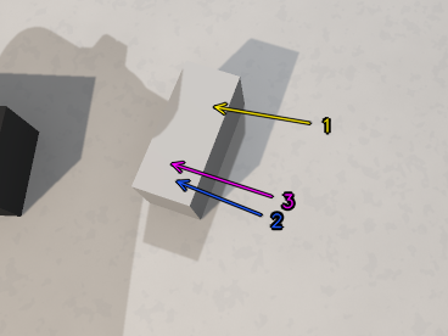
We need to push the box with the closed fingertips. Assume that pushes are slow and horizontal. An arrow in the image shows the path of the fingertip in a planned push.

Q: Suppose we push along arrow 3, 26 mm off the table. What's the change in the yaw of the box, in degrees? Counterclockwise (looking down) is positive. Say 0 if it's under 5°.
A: -41
